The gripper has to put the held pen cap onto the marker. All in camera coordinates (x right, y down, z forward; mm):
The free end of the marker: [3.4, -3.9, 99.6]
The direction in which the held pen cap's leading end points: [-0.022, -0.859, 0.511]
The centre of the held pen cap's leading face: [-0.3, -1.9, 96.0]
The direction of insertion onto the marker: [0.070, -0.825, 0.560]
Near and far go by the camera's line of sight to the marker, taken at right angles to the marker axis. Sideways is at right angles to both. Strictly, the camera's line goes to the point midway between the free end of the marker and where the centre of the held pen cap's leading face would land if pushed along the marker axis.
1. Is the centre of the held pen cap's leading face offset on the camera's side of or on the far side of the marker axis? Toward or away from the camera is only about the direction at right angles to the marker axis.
camera's side
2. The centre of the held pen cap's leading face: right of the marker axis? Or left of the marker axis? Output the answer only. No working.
left
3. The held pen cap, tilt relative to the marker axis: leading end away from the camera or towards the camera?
towards
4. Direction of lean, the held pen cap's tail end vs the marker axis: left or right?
right
